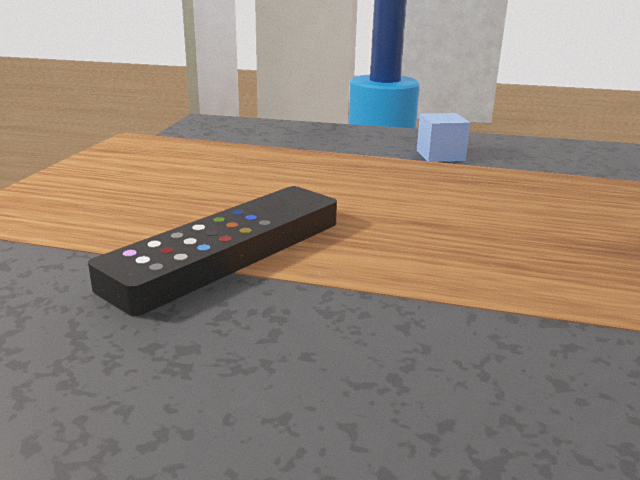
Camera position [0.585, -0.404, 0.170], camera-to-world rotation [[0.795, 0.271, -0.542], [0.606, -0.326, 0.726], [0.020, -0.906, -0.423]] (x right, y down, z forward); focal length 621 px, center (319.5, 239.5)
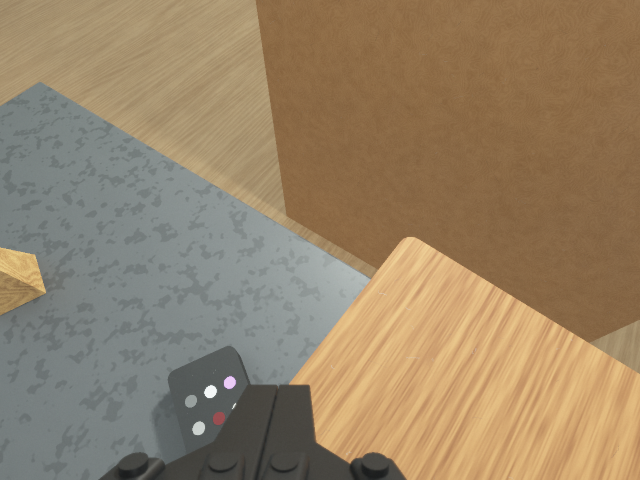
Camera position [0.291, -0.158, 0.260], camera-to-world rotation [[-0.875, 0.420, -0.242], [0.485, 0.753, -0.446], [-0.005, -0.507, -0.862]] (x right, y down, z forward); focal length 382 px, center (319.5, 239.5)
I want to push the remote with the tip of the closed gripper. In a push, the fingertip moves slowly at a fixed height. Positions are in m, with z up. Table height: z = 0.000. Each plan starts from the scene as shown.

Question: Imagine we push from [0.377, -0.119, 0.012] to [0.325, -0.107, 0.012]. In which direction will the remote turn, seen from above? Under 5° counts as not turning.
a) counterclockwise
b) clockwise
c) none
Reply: a

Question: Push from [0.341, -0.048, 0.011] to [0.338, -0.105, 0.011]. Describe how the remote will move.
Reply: It slides along with almost no turn.

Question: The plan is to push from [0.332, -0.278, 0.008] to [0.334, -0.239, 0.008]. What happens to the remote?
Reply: It slides along with almost no turn.

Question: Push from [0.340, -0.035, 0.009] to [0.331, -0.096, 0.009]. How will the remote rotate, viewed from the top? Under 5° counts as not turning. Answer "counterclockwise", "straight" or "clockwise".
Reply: straight

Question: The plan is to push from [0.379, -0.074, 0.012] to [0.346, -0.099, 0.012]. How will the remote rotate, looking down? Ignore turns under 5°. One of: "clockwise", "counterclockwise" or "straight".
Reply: counterclockwise
